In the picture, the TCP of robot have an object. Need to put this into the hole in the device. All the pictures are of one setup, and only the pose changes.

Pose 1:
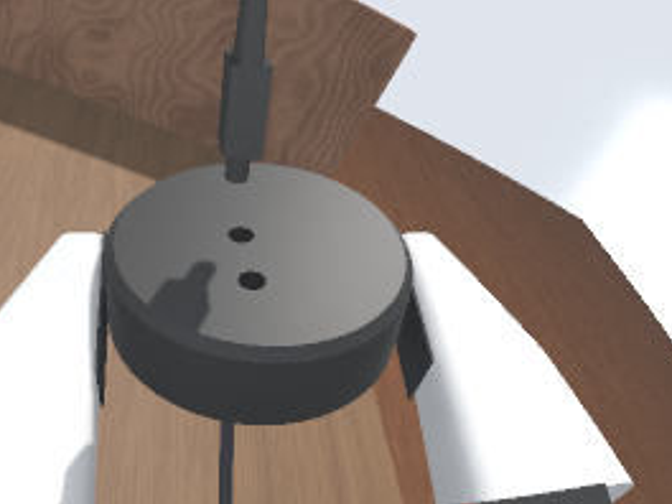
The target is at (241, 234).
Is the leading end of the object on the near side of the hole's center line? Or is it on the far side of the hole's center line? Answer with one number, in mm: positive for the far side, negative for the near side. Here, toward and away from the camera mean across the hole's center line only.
+2

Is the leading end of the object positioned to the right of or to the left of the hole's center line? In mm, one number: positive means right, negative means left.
-1

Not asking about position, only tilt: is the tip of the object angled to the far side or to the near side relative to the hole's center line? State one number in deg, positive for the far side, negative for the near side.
-3
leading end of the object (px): (236, 177)
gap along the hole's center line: 10 mm

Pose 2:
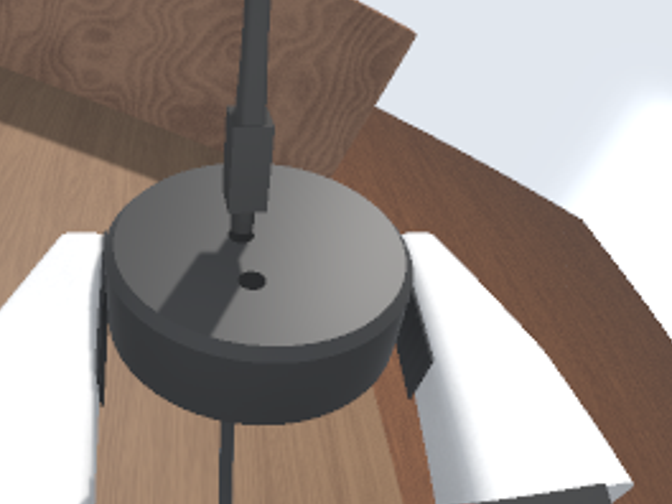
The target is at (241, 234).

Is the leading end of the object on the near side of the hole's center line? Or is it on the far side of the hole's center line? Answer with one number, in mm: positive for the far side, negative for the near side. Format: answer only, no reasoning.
0

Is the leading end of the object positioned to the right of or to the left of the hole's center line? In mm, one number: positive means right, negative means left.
0

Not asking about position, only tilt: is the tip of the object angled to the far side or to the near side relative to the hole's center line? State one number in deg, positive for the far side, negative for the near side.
0
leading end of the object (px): (241, 227)
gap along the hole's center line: 2 mm

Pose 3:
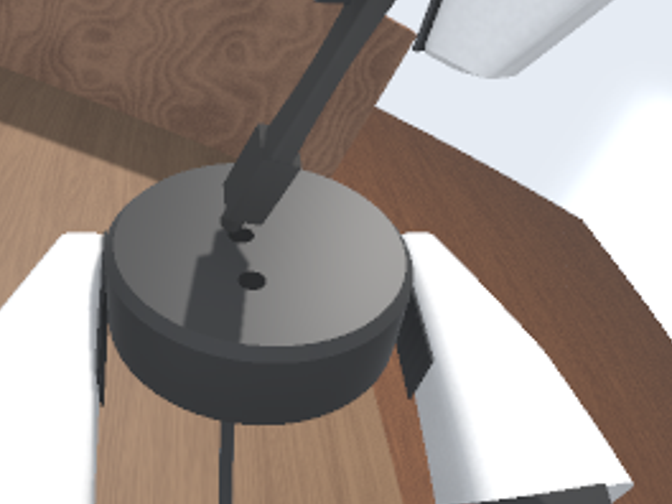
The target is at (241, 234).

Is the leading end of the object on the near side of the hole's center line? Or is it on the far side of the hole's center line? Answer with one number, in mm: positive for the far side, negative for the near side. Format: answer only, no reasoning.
+2

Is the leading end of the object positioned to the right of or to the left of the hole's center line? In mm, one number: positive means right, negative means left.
-2

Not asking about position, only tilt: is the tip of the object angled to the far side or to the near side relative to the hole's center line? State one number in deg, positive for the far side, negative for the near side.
+17
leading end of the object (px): (230, 223)
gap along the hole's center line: 1 mm

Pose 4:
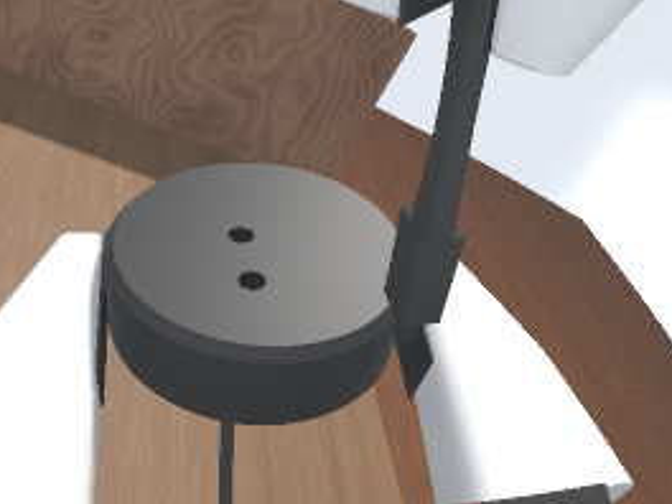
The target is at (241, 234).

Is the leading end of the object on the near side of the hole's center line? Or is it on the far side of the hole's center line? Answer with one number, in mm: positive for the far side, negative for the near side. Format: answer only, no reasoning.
-17

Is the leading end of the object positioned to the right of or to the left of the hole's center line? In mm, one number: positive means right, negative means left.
+28

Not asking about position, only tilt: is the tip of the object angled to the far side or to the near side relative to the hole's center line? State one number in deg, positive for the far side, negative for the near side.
+3
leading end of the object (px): (403, 333)
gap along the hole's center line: 1 mm

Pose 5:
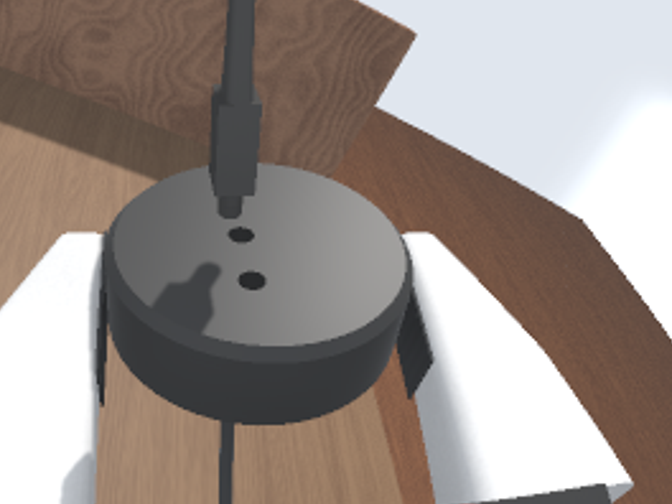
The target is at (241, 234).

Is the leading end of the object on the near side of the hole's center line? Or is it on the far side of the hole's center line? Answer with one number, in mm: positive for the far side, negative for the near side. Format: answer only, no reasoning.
-2

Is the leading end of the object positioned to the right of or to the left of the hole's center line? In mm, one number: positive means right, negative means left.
-2

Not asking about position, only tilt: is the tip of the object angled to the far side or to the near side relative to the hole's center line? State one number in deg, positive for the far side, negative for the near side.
0
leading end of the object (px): (229, 212)
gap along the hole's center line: 6 mm

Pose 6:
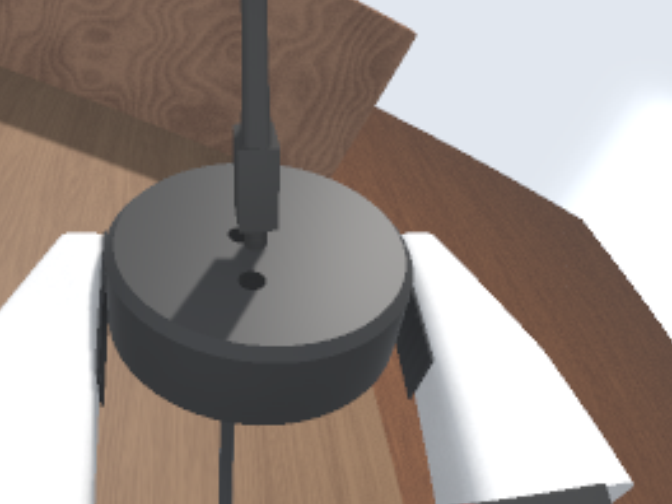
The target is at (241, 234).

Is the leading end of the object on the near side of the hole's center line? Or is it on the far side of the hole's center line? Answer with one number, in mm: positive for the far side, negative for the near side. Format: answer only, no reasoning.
-2

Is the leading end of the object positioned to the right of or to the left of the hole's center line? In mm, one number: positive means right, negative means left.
+2

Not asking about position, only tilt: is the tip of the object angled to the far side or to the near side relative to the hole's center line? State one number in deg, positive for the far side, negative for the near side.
+4
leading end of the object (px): (255, 243)
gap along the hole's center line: 0 mm

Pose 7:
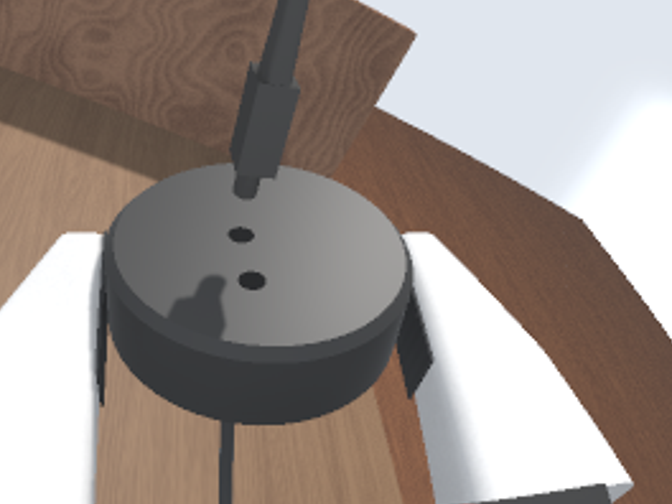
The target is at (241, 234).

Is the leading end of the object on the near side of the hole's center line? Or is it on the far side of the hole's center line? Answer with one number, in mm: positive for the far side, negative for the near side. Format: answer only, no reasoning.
-1

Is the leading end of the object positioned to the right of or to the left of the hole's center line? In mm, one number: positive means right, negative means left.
0
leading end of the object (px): (244, 193)
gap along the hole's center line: 9 mm

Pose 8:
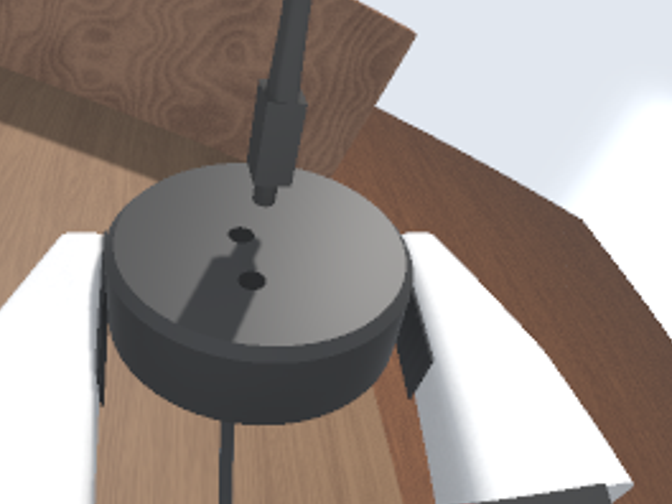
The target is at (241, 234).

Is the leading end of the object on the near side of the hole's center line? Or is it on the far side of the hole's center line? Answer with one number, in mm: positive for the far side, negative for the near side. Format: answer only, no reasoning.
+4

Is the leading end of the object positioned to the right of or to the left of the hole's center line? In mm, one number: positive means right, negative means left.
+3

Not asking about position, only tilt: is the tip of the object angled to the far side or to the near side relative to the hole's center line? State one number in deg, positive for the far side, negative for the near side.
+3
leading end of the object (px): (263, 200)
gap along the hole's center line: 5 mm
